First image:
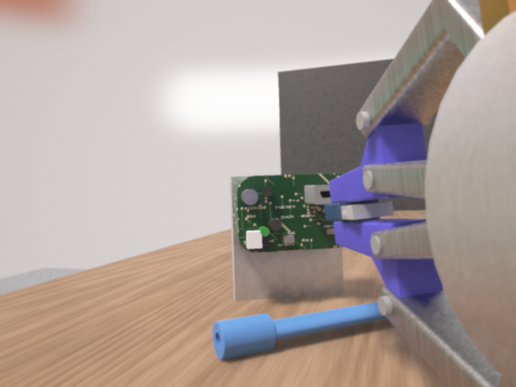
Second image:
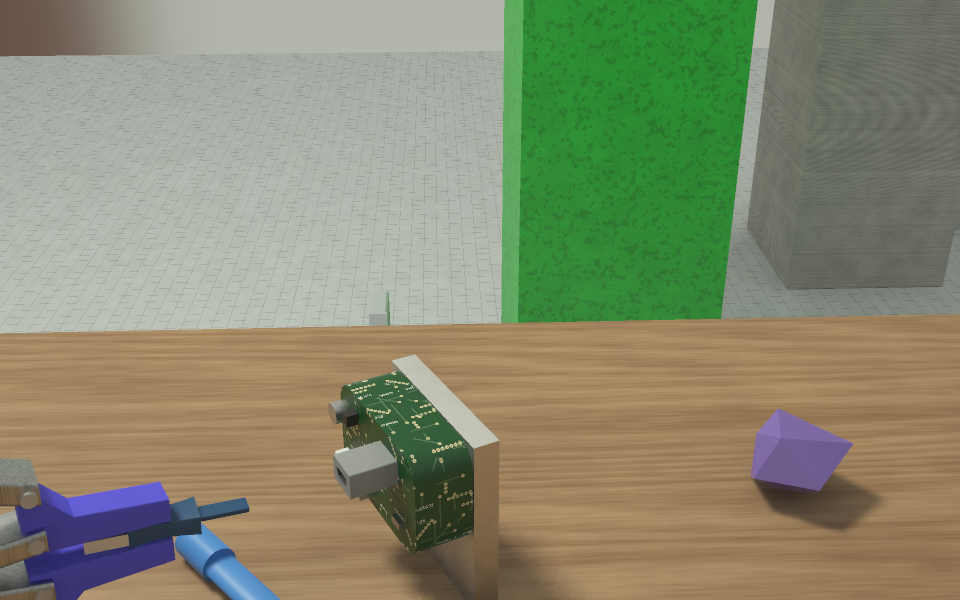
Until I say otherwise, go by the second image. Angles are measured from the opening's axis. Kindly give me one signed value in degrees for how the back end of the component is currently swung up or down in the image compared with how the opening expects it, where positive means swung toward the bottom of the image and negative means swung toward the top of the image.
-6.0°
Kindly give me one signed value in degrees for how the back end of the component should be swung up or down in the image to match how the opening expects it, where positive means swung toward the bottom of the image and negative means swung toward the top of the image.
+6.0°
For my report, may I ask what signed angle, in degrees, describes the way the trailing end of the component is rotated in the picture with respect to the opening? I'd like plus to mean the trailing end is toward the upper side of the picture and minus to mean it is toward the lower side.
+6.0°
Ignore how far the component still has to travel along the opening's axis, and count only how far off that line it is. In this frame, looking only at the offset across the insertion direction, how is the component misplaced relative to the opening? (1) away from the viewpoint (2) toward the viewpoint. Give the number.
1
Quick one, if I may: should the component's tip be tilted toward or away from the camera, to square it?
Away
